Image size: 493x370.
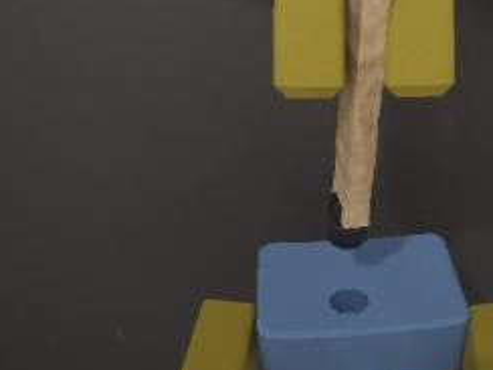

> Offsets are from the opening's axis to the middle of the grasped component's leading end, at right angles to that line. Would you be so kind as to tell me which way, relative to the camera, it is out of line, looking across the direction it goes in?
Away from the camera
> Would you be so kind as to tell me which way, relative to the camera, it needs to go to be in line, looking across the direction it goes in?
Toward the camera
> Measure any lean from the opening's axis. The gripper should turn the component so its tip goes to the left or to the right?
So the tip goes to the right.
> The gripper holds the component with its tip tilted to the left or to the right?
The tip is tilted to the left.
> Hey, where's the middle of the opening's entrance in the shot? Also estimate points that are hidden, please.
(348, 301)
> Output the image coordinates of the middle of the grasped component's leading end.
(347, 238)
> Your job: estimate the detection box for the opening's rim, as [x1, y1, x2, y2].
[329, 288, 368, 314]
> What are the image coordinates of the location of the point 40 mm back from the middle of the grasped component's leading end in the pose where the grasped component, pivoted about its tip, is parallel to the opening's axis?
(347, 36)
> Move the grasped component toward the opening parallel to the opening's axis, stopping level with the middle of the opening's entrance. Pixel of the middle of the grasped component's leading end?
(346, 284)
